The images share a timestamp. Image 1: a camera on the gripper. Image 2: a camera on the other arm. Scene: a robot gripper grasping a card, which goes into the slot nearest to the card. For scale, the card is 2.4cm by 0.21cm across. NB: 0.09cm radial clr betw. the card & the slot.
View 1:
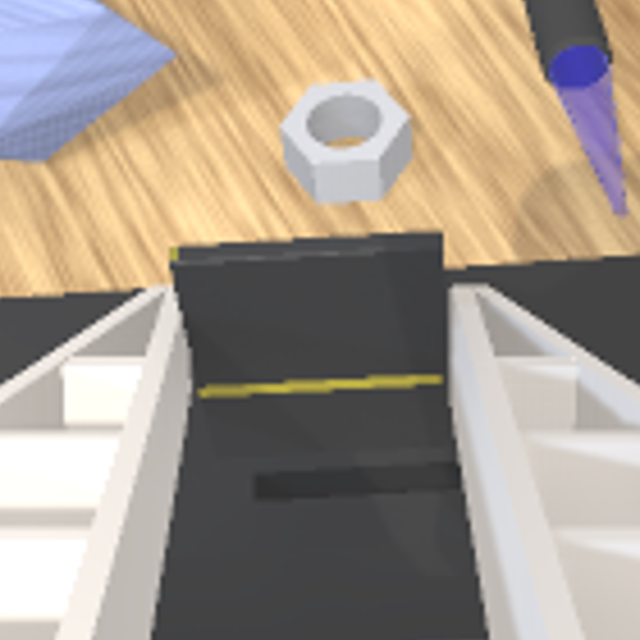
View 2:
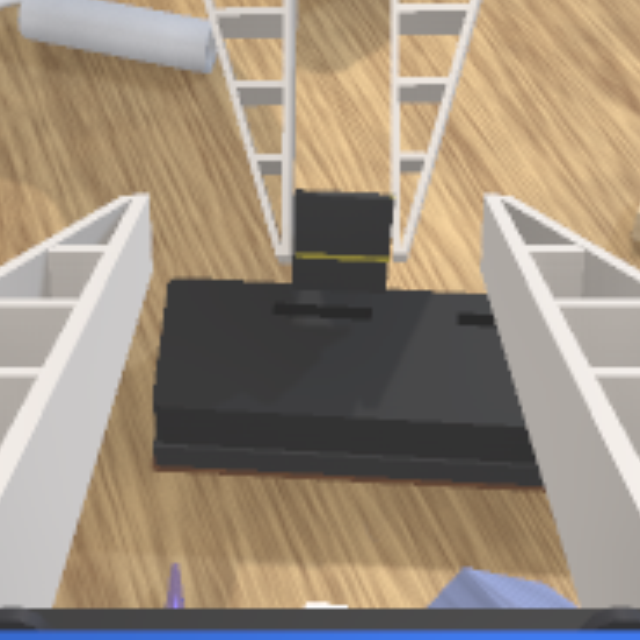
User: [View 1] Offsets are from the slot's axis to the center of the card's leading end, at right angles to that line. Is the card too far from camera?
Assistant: No
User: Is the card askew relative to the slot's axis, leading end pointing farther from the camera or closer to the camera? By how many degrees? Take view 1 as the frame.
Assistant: 8 degrees farther
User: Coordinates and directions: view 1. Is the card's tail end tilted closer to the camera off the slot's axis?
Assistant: yes
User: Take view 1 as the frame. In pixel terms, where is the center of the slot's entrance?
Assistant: (375, 480)
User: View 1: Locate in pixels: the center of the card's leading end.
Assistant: (333, 445)
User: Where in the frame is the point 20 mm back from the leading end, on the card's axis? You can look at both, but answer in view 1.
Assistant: (316, 327)
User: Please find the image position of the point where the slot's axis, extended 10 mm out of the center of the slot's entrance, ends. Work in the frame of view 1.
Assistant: (367, 416)
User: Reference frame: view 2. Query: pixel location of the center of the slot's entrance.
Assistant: (323, 311)
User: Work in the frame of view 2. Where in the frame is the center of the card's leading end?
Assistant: (338, 289)
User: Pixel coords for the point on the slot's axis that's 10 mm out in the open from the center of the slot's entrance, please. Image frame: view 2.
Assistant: (324, 288)
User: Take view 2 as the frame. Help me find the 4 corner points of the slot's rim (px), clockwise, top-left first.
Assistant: (274, 302), (372, 308), (372, 320), (273, 314)
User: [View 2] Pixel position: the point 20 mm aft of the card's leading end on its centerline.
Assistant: (342, 231)
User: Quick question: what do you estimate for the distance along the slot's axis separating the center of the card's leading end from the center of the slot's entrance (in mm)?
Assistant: 7.8
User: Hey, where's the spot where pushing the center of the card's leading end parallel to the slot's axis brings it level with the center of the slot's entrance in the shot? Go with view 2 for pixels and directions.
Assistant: (337, 307)
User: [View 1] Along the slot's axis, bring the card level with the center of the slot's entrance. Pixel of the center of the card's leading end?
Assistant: (340, 494)
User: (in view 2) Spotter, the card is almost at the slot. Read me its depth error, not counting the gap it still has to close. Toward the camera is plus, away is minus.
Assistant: -1.7 mm
